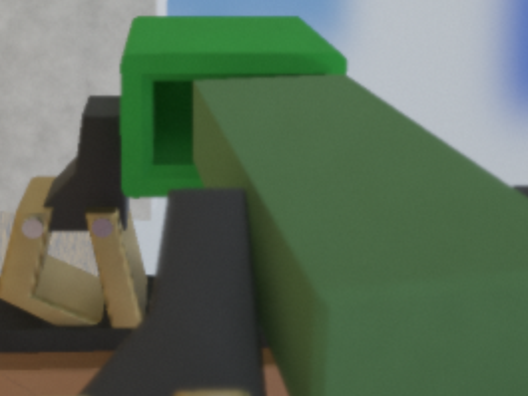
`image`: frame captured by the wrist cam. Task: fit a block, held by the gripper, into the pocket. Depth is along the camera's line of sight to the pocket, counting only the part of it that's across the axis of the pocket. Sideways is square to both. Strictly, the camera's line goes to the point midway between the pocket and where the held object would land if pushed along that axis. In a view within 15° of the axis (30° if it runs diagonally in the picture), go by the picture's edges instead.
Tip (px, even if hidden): [268, 114]
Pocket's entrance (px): [233, 126]
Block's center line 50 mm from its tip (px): [399, 270]
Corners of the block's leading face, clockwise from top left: [197, 83], [339, 77], [335, 143], [197, 151]
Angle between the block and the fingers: 35.7°
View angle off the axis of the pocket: 22.0°
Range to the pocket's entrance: 12.2 cm
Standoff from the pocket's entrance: 4.0 mm
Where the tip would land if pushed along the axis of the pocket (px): [265, 107]
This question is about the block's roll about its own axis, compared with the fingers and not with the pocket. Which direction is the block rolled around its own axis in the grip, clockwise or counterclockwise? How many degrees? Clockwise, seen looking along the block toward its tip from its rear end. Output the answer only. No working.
0.0°
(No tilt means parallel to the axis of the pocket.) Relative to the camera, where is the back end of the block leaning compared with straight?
Away from the camera
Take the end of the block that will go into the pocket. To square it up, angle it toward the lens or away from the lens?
Away from the lens
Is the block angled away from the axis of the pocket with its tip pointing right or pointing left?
Left
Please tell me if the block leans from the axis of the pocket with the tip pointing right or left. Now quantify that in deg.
Left, 6.5°
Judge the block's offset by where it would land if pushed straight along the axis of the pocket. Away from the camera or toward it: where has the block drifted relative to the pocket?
Toward it
